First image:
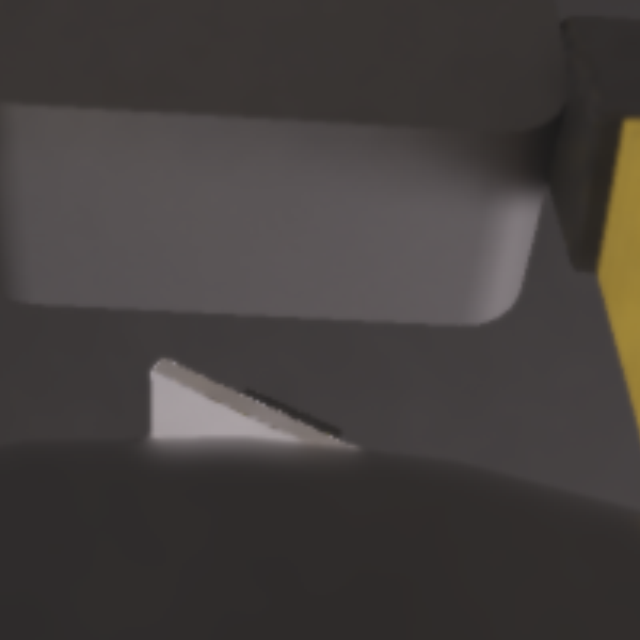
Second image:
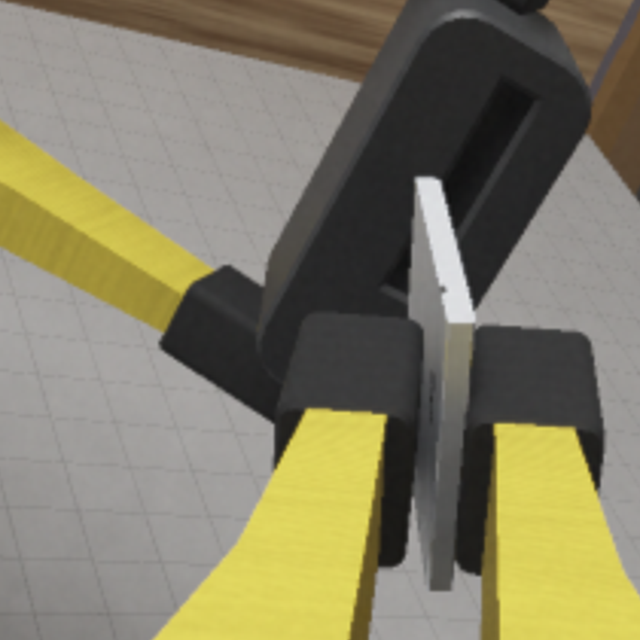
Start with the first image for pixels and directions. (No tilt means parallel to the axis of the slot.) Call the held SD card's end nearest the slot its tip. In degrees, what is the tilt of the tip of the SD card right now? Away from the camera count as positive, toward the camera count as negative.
-3°
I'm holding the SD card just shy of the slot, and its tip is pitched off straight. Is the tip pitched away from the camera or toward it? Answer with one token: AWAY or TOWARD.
TOWARD
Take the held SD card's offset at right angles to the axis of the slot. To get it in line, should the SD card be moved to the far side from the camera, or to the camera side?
To the far side from the camera, 3.7 mm.
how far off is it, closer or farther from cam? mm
closer, 3.7 mm
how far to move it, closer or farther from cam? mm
farther, 3.7 mm
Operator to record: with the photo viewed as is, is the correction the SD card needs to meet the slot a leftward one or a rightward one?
Rightward
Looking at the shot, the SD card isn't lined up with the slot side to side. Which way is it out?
Left
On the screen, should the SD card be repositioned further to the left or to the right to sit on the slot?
It should be repositioned further to the right.
